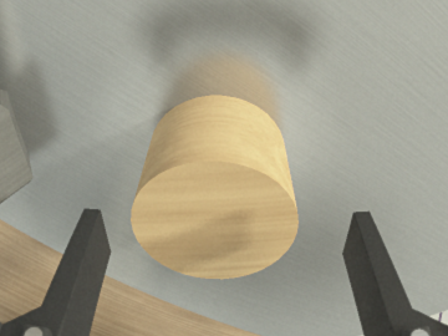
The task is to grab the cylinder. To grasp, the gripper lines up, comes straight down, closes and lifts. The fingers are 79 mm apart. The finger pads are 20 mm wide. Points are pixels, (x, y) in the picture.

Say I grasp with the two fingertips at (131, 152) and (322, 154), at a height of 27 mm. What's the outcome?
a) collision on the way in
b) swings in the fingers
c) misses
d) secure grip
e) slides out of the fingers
d
